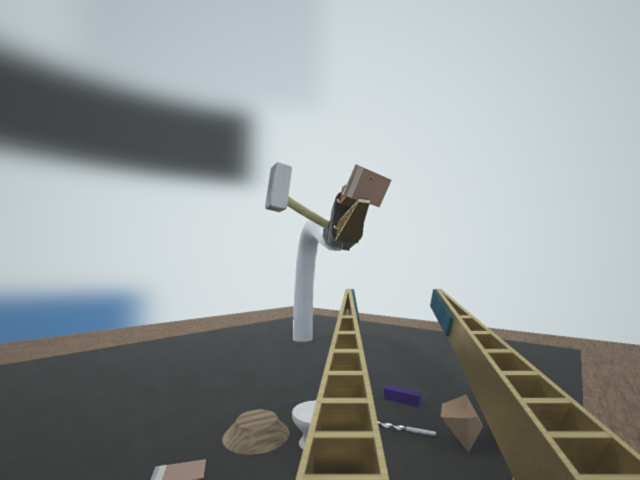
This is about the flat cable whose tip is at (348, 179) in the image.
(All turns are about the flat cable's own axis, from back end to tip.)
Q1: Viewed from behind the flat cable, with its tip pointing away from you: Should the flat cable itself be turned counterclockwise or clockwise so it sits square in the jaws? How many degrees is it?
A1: 27° clockwise

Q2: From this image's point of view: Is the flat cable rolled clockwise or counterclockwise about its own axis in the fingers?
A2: clockwise

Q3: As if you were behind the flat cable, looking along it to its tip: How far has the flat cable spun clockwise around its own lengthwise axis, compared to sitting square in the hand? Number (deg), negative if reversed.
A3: -27
